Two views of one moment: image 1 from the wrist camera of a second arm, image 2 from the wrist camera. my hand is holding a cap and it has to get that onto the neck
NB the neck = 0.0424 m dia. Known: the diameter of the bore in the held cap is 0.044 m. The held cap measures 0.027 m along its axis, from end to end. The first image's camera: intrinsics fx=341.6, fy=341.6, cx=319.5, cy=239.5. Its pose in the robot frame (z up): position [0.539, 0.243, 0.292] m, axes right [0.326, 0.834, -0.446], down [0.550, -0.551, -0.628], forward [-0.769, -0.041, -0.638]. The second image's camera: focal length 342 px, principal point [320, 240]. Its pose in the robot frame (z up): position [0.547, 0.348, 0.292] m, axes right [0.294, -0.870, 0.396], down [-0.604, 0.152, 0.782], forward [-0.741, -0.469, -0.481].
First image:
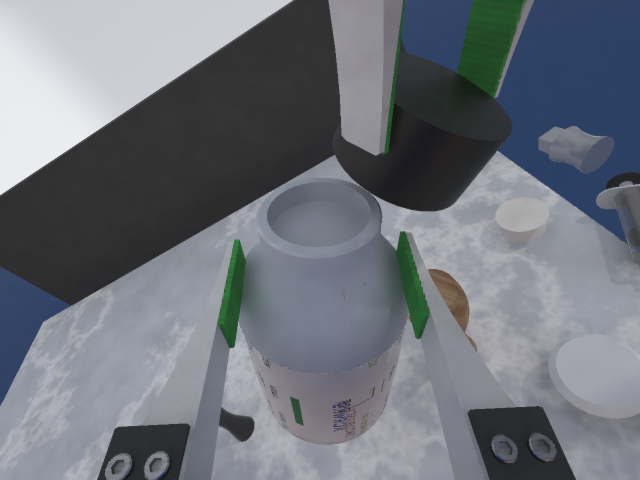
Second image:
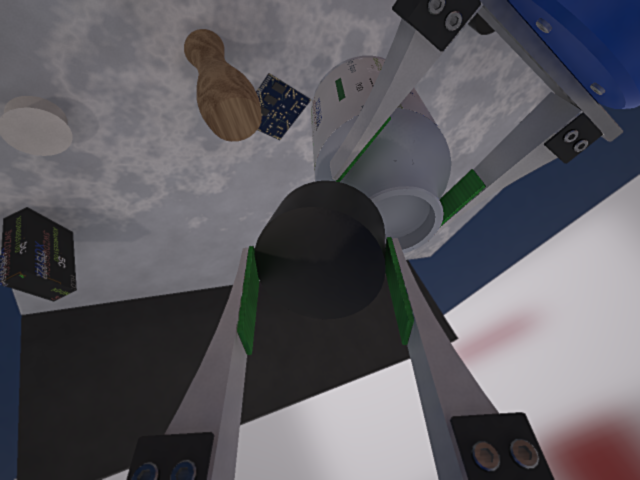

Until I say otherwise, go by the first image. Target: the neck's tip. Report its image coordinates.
[318, 211]

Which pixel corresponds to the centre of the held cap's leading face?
[397, 162]

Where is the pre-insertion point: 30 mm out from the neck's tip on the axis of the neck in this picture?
[314, 125]

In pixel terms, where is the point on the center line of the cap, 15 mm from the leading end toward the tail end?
[418, 125]

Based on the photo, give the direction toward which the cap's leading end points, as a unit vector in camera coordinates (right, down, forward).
[-0.29, 0.63, 0.72]

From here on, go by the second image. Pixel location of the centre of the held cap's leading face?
[328, 234]

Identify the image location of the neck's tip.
[396, 225]

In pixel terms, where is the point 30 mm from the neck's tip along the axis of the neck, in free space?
[412, 276]

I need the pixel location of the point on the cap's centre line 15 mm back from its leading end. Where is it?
[322, 251]

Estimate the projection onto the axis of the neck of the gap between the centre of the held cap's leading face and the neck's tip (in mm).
8.2

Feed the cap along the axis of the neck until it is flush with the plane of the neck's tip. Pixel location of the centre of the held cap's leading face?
[327, 221]

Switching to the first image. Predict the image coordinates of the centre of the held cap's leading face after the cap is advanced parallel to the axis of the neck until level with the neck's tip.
[394, 182]

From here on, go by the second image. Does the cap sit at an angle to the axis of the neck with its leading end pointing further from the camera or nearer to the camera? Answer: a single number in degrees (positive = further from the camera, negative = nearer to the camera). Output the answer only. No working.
+18

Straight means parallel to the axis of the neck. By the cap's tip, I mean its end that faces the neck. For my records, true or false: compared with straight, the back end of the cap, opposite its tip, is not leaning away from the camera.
True

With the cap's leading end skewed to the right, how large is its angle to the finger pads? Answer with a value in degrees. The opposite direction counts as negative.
+11

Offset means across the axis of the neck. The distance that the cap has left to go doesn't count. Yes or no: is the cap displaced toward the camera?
Yes

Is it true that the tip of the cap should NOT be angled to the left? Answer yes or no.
no

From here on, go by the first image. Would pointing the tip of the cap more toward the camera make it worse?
No

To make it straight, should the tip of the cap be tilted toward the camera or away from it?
The tip should be tilted 4° toward the camera.
